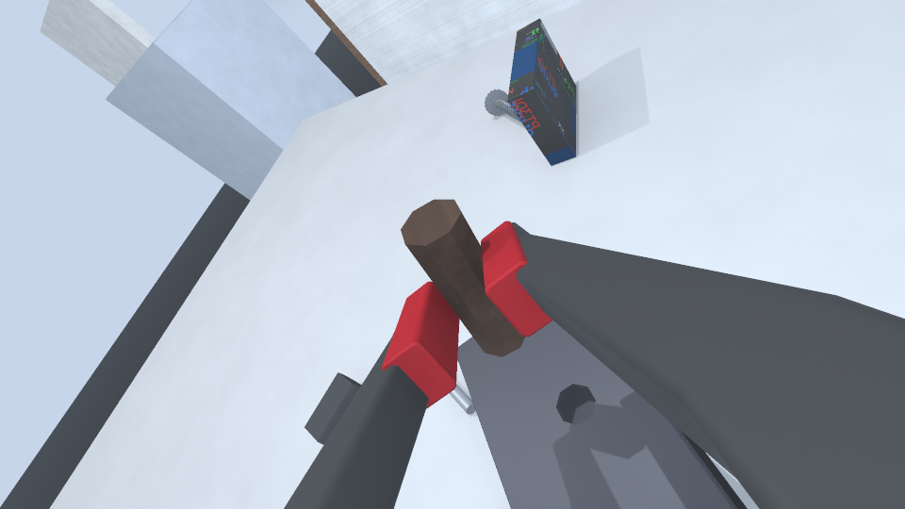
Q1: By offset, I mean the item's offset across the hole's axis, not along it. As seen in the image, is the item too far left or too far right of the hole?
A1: Too far right

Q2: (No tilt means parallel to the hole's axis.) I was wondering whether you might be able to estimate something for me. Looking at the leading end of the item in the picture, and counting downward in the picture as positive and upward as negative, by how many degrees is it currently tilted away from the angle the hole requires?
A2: +5°

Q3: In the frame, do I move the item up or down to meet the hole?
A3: down

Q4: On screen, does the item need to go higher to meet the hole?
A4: No

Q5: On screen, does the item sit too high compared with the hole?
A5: Yes

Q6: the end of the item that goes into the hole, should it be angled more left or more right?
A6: right

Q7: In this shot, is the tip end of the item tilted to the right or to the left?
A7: It's tilted to the left.
